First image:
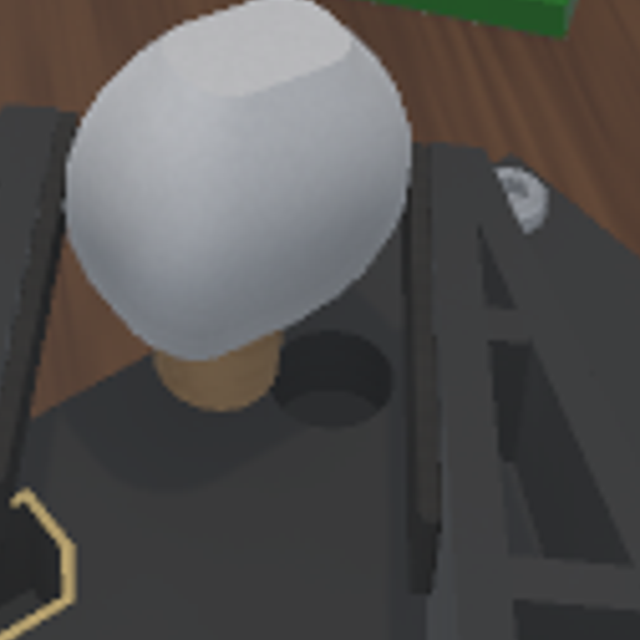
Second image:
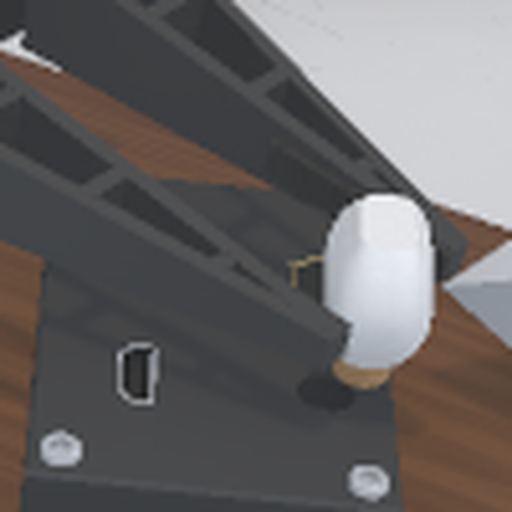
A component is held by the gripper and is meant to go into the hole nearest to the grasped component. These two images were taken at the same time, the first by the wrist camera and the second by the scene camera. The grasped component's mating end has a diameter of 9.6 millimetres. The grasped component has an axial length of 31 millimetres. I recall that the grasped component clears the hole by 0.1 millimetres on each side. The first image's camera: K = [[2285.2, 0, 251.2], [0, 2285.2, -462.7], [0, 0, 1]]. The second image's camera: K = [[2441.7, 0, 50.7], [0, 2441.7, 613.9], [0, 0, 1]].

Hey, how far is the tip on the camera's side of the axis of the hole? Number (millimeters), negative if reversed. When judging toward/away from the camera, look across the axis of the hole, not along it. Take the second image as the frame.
-7.7

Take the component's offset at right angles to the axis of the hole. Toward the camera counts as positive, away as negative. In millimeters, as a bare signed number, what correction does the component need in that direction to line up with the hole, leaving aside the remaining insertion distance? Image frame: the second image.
7.7

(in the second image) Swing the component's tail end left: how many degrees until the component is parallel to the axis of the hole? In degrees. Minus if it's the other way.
-1

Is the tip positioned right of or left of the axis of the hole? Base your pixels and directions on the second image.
Right

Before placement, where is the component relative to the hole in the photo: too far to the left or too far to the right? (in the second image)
It's too far to the right.

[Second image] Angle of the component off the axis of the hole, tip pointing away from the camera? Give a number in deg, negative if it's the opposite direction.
+7

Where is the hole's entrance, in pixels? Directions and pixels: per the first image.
(331, 378)

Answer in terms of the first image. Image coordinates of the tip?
(215, 365)

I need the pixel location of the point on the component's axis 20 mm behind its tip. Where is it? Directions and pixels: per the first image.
(241, 163)

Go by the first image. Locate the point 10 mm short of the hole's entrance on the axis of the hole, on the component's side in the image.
(331, 283)

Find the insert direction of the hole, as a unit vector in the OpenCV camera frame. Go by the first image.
[0.01, 0.89, 0.45]

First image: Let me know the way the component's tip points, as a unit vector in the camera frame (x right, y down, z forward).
[-0.10, 0.91, 0.41]

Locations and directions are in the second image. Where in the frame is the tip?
(361, 369)

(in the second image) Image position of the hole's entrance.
(326, 393)

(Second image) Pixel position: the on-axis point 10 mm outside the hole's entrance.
(336, 343)

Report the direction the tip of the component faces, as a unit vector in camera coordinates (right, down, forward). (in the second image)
[-0.05, 0.67, 0.74]

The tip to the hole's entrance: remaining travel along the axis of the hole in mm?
0.7 mm

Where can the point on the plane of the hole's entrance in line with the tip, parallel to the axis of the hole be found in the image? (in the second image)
(360, 372)

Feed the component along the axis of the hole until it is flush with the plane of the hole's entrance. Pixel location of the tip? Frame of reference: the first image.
(215, 371)

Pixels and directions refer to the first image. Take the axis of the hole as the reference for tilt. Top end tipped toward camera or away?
away

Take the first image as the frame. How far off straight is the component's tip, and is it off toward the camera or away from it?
2°, toward the camera

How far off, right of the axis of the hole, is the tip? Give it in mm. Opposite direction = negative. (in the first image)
-9.0

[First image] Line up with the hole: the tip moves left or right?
Right
